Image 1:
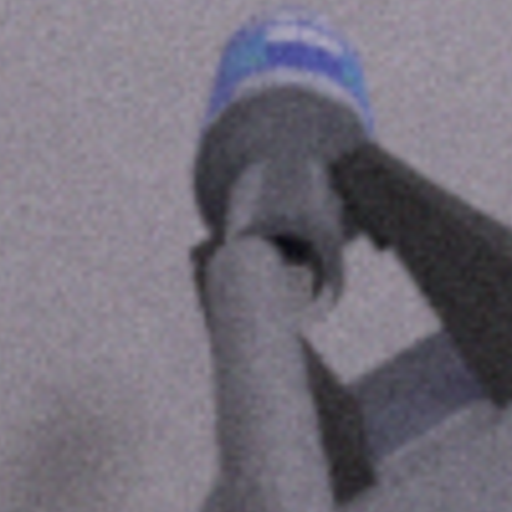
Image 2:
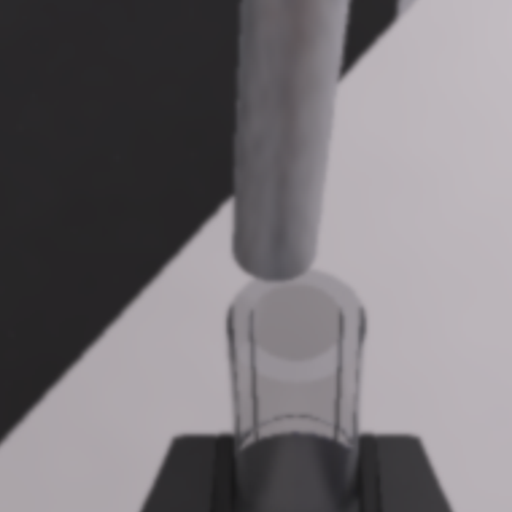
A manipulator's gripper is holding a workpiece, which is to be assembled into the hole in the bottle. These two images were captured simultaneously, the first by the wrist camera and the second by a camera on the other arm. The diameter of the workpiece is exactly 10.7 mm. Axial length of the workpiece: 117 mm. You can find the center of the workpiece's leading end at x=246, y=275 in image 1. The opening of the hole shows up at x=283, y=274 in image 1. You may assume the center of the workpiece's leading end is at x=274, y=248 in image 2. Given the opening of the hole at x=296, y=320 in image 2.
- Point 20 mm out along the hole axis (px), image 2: x=296, y=200
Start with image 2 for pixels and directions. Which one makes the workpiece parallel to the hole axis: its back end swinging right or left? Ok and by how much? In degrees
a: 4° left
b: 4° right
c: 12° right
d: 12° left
a
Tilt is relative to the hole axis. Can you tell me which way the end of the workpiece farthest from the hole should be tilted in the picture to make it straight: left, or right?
Left
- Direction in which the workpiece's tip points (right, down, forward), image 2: [-0.07, 0.83, 0.55]
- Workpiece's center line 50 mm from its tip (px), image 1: x=268, y=444
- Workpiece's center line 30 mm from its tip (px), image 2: x=290, y=49
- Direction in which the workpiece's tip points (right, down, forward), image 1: [-0.09, -0.09, 0.99]
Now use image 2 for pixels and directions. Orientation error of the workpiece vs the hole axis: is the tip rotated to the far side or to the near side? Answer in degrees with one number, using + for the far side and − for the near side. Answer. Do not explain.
2
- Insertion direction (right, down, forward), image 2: [0.00, 0.85, 0.52]
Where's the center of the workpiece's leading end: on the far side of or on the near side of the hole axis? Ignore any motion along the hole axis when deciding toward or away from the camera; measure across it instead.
Far side
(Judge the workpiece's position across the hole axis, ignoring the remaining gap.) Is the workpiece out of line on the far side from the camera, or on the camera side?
On the far side from the camera, 4.9 mm.
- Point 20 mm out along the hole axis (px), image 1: x=281, y=329
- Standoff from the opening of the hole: 7.6 mm
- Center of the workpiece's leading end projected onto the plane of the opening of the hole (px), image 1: x=248, y=256
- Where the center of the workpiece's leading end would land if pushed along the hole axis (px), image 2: x=275, y=290
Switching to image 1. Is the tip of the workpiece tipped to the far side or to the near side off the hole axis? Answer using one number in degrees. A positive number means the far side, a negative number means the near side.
1
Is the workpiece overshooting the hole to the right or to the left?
left
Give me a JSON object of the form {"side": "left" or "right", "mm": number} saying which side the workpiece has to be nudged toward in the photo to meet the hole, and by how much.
{"side": "right", "mm": 5.1}
